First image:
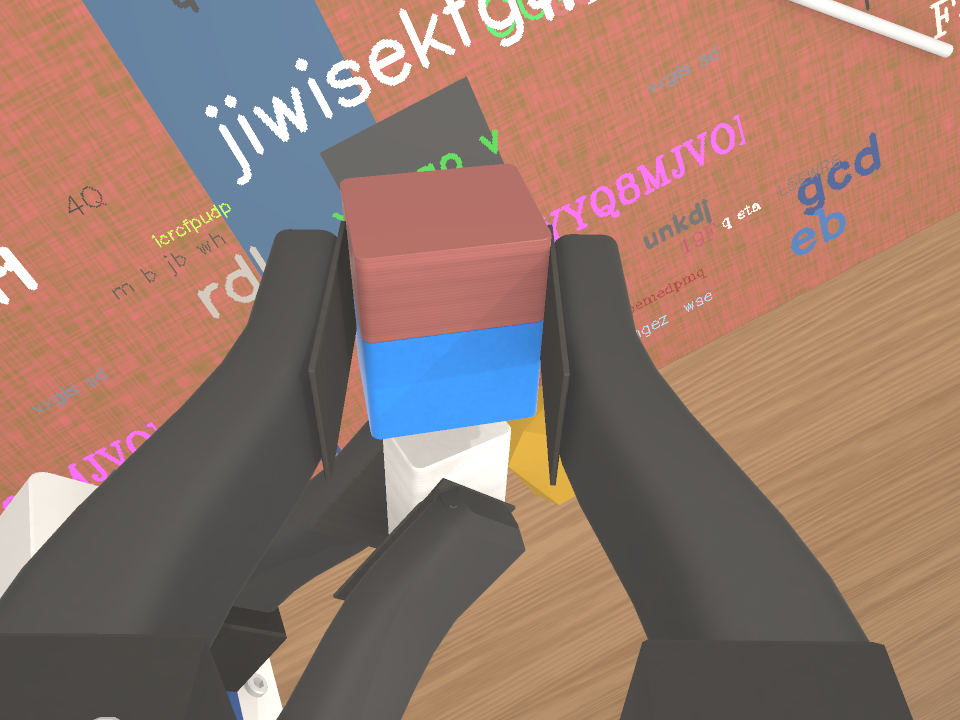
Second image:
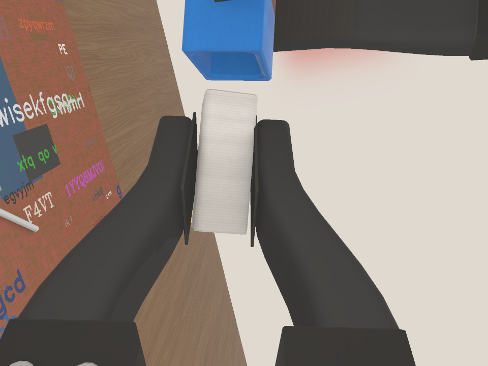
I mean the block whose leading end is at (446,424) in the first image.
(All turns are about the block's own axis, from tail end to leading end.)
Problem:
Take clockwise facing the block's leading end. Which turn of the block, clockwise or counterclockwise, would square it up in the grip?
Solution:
Clockwise
